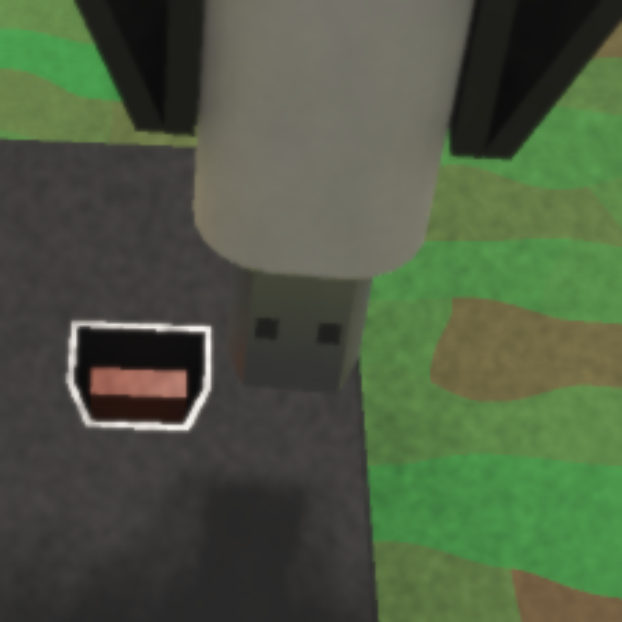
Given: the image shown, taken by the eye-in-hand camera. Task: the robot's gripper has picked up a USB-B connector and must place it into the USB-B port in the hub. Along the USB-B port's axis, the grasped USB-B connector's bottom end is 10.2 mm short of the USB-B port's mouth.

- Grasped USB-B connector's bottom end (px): x=292, y=344
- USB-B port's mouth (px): x=139, y=375
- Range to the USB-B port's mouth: 11.3 cm
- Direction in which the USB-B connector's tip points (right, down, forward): [-0.01, 0.67, 0.74]
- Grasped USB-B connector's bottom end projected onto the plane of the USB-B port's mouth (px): x=277, y=444

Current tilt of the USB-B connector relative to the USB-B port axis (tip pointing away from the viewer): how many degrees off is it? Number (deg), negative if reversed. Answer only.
1

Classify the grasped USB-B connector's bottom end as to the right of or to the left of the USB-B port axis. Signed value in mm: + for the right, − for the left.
9

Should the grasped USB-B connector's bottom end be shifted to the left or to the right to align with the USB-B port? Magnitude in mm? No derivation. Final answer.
9 mm left

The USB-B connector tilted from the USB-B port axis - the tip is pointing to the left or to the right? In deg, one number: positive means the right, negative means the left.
1

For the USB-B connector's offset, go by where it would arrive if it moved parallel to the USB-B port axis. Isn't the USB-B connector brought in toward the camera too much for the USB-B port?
Yes
